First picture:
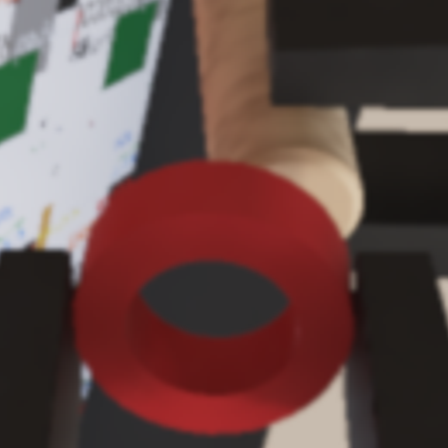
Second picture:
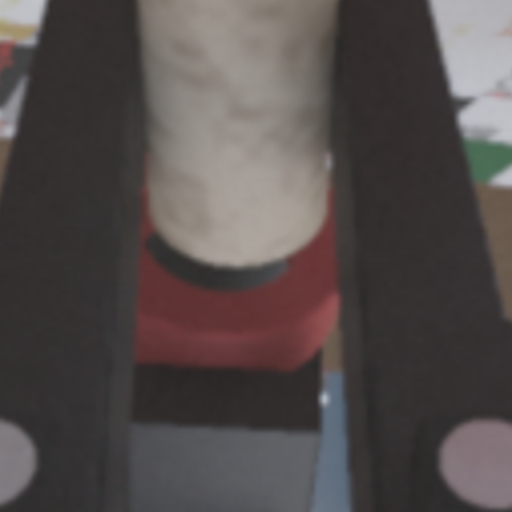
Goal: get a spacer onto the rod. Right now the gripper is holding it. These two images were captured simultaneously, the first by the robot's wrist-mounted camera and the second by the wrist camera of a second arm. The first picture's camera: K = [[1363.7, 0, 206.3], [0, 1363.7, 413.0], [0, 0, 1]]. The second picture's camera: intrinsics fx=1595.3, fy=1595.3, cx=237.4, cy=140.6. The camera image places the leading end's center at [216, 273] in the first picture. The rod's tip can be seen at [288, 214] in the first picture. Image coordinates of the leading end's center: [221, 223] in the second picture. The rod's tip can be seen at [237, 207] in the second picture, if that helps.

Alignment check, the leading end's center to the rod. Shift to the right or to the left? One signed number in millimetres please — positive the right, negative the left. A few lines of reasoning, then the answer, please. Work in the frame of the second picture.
Leading end at [221, 223], rod at [237, 207]
Gap along the axis ≈ 8.4 mm
Pushed straight on, it lands at [220, 144]
Its miss has a component of 16.9 px to the left
Scale that way ≈ 13.87 px/mm
Offset = 16.9 / 13.87 = 1.2 mm
=> 1.2

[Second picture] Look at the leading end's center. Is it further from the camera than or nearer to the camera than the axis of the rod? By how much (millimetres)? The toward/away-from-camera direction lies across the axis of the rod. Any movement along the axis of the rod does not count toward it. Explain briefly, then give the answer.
The second picture: leading end at [221, 223], rod at [237, 207]
The first picture: leading end at [216, 273], rod at [288, 214]
Let g be the gap along the axis, d the offset away from the second picture's camera, and s the offset to the right in the second picture
s ≈ -1.2 mm
In the second picture it looks 1.2 mm out along the axis: 0.71 g - 0.71 d - 0.01 s = 1.2
In the first picture it looks -6.2 mm across the axis (right is positive): -0.98 d - 0.2 s = -6.2
Solving: g = 8.2 mm, d = 6.6 mm
=> 6.6 mm further

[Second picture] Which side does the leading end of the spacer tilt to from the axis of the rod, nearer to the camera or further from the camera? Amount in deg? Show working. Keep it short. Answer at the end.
Leading end at [221, 223]
10 mm back along its center line: [208, 298]
If it were straight, that would be at [222, 309]
The difference has a component of 10.2 px further from the camera
At about 9.23 px/mm, that's 10.2 / 9.23 = 1.1 mm
Its back end leans asin(1.1 / 10) = 6° that way, so its leading end points nearer to the camera
=> 6° nearer

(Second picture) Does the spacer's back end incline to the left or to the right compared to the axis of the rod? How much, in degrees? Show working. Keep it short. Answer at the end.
Leading end at [221, 223]
10 mm back along its center line: [208, 298]
If it were straight, that would be at [222, 309]
The difference has a component of 14.1 px to the left
At about 12.25 px/mm, that's 14.1 / 12.25 = 1.2 mm
Its back end leans asin(1.2 / 10) = 7° that way, so its leading end points to the right
=> 7° left
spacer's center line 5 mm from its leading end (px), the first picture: [213, 312]
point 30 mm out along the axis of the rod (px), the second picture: [237, 462]
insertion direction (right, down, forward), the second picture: [0.00, -0.73, -0.68]
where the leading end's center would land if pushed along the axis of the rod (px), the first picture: [210, 203]

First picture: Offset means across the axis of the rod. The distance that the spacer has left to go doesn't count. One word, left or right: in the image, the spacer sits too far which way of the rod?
left
